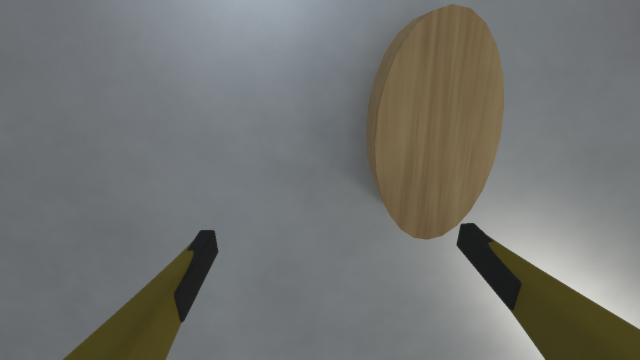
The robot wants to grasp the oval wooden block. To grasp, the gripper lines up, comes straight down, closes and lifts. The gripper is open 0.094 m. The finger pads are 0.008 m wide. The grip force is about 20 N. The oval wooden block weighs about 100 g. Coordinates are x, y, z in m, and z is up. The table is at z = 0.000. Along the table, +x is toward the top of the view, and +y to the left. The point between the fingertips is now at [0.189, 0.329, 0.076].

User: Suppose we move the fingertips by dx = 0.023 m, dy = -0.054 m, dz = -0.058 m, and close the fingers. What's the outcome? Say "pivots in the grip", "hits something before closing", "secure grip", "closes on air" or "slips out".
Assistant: secure grip

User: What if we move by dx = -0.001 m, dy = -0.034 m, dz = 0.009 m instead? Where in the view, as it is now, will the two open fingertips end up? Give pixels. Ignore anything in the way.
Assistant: [305, 255] and [560, 247]

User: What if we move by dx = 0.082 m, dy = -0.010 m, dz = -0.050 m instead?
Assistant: [249, 19] and [457, 18]
